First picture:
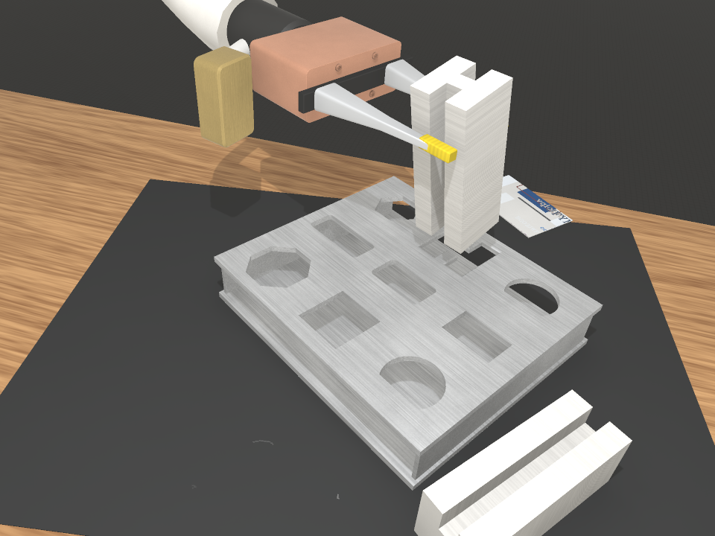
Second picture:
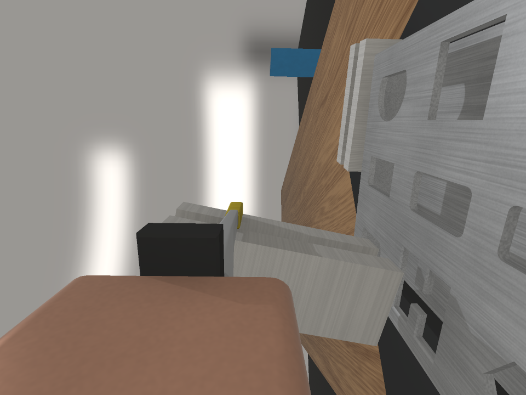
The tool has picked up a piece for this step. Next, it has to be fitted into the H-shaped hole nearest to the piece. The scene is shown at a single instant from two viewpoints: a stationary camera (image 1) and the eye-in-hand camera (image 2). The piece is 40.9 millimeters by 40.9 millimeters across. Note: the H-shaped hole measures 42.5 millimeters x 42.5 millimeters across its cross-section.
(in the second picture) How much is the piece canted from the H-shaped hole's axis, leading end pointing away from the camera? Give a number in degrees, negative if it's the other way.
+7
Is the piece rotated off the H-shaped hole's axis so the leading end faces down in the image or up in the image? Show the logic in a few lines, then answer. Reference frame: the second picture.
Leading end at [372, 287]
50 mm back along its center line: [284, 270]
If it were straight, that would be at [282, 287]
The difference has a component of 15.8 px up in the image
At about 1.92 px/mm, that's 15.8 / 1.92 = 8.2 mm
Its tail end leans asin(8.2 / 50) = 9° that way, so its leading end points down in the image
Final answer: Down
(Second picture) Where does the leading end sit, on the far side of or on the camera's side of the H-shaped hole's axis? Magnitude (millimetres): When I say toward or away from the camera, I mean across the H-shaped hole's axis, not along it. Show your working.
The second picture: leading end at [372, 287], H-shaped hole at [416, 299]
The first picture: leading end at [456, 223], H-shaped hole at [459, 248]
Let g be the gap along the axis, d the offset away from the second picture's camera, and s the offset downward in the second picture
s ≈ -6.1 mm
In the second picture it looks 20.4 mm out along the axis: 0.87 g + 0.49 d + 0.01 s = 20.4
In the first picture it looks -4.8 mm across the axis (right is positive): 1.0 d - 0.01 s = -4.8
Solving: g = 26.3 mm, d = -4.9 mm
Final answer: Camera's side, 4.9 mm
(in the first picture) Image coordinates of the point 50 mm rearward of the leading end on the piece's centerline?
[458, 168]
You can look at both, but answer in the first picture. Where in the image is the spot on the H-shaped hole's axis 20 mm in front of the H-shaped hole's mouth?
[463, 227]
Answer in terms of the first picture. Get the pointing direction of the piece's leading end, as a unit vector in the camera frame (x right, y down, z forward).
[0.10, 0.66, 0.74]
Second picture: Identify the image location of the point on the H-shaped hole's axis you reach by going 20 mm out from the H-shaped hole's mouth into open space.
[380, 298]
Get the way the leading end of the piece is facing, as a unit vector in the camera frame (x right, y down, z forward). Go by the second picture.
[0.98, 0.20, 0.07]
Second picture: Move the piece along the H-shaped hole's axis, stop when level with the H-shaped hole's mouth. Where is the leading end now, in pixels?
[418, 287]
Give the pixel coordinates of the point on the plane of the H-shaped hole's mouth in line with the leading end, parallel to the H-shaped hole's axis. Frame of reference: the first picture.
[451, 252]
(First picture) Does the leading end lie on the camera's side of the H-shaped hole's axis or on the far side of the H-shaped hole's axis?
Camera's side
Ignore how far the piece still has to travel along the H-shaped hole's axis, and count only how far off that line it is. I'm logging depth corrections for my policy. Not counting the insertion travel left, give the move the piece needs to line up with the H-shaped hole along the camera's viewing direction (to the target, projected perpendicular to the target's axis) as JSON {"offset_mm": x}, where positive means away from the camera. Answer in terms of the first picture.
{"offset_mm": 6.1}
